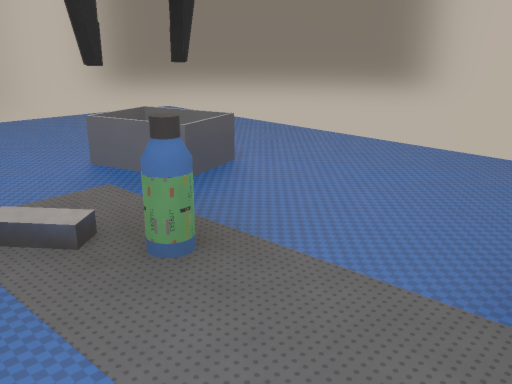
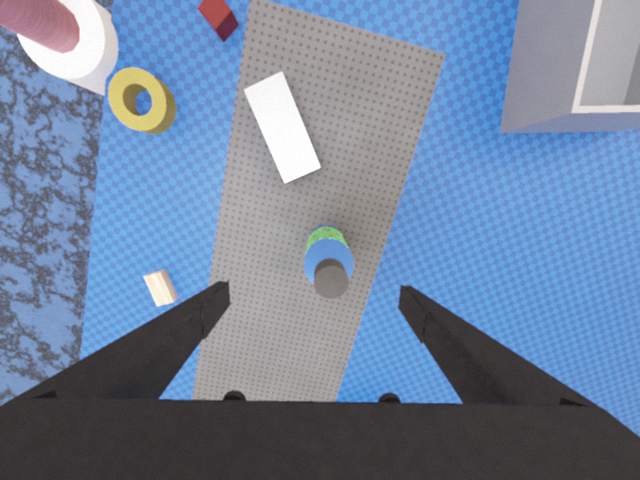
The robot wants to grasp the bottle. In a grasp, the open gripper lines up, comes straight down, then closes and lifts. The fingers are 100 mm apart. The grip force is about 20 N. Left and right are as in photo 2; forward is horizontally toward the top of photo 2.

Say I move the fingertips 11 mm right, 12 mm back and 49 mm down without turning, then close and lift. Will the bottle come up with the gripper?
Yes.
